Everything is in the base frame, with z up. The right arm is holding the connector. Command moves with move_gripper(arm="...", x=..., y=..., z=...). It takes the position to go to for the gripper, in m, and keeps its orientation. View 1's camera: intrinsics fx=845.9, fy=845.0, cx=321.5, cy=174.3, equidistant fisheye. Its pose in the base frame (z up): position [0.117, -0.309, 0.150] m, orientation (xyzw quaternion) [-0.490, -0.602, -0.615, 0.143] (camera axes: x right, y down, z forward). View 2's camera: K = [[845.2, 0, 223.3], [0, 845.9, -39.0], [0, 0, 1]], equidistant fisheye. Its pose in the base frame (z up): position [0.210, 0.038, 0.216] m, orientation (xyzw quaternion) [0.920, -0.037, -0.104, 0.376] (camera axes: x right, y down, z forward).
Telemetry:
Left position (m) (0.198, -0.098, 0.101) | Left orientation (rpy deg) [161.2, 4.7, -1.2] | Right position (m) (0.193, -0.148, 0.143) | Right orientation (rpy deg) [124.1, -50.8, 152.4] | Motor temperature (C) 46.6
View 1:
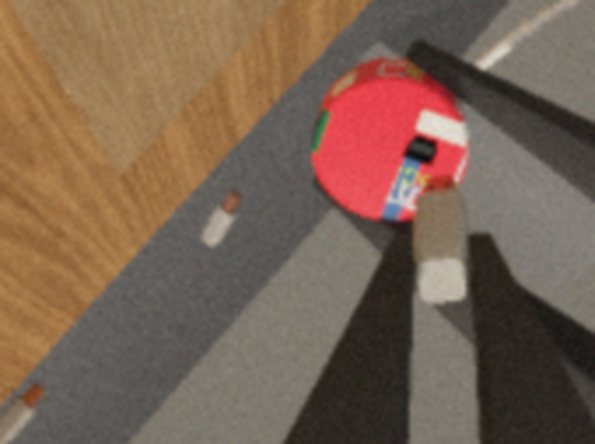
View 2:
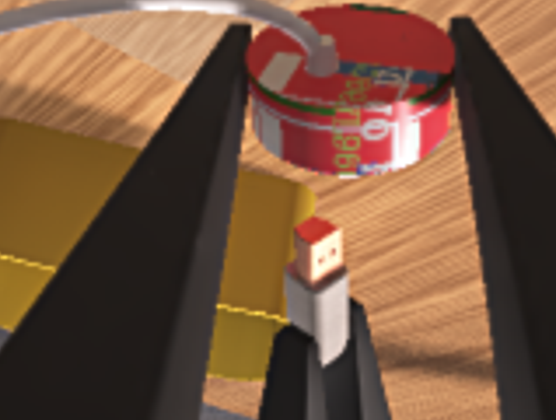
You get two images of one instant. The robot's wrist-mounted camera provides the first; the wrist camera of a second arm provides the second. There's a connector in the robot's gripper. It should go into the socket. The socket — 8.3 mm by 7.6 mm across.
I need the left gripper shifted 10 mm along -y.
move_gripper(arm="left", x=0.198, y=-0.108, z=0.101)
